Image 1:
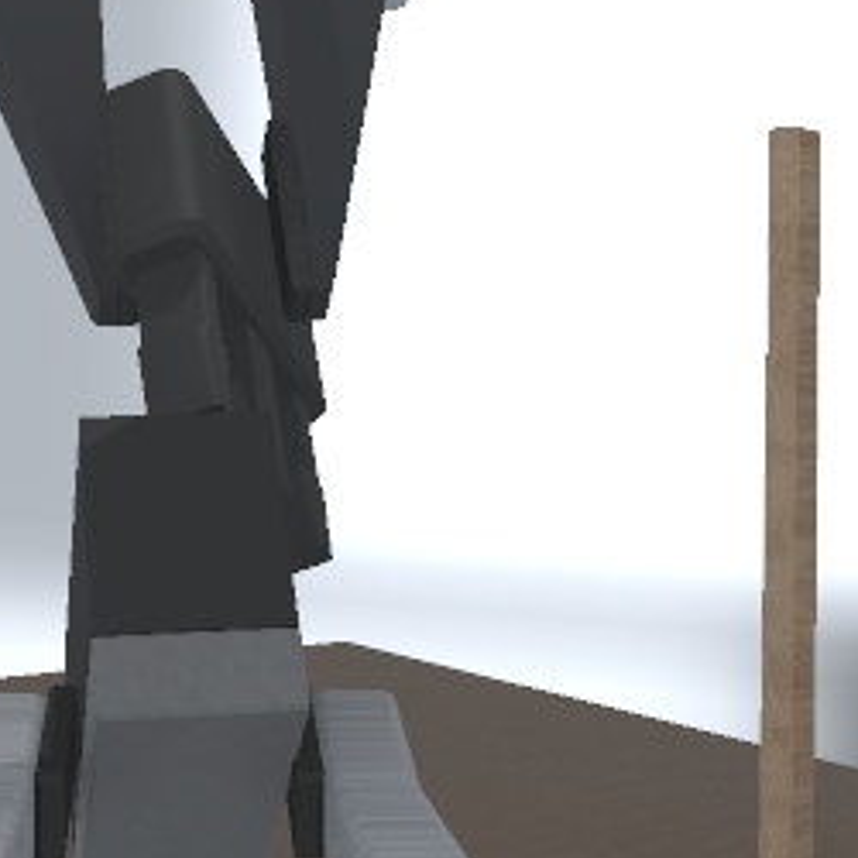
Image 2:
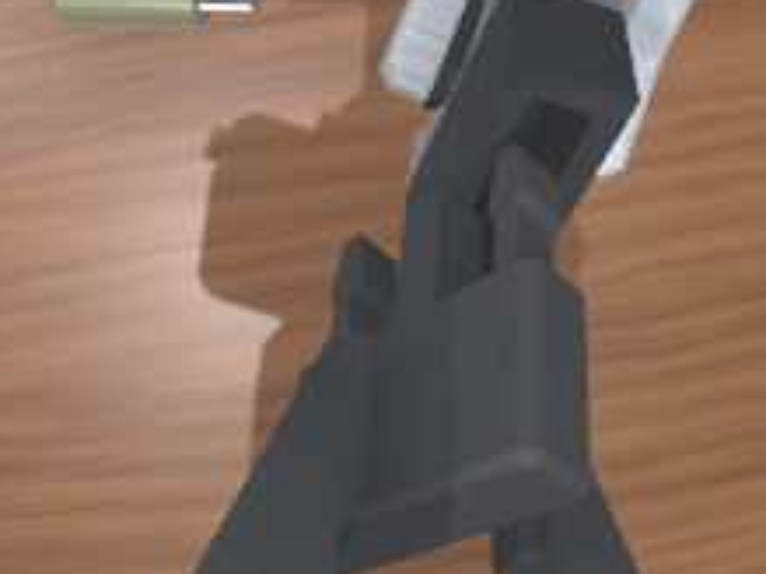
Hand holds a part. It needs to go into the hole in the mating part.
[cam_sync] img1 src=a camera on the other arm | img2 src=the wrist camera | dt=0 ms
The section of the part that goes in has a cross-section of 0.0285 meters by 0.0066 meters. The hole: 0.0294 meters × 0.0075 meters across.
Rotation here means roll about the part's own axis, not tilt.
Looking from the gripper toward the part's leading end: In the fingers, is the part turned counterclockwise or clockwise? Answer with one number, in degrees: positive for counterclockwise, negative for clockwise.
-28
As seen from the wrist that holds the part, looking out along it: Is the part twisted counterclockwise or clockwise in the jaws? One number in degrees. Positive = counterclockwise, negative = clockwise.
-28
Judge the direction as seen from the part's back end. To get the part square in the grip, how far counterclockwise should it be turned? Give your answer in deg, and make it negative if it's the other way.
28
